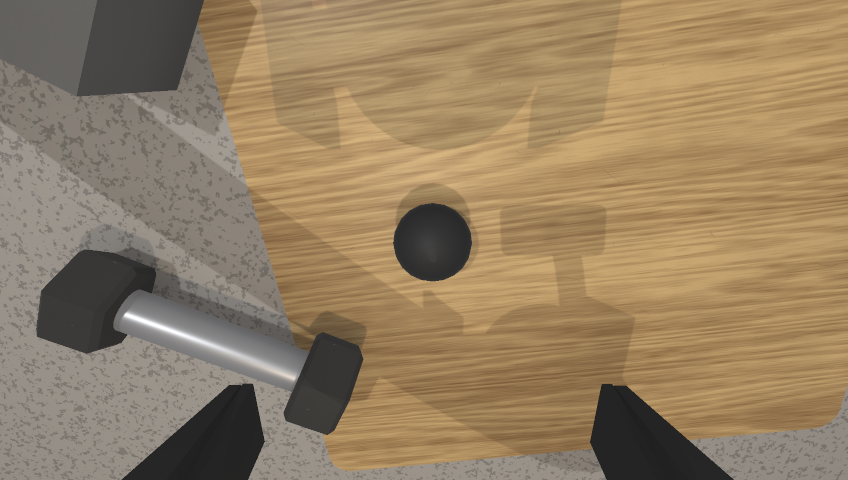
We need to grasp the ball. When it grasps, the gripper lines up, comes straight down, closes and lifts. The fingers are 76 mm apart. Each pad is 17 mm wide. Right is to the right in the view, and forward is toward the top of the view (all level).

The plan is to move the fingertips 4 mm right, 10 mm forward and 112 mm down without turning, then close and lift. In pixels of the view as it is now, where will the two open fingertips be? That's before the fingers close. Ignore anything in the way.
(354, 215) and (515, 214)

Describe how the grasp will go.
It slips out as the fingers close.

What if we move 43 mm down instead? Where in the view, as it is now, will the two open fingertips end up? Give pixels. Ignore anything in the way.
(310, 310) and (543, 310)

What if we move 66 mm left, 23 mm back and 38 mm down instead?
(115, 377) and (342, 377)

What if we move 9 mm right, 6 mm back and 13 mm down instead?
(317, 394) and (608, 394)
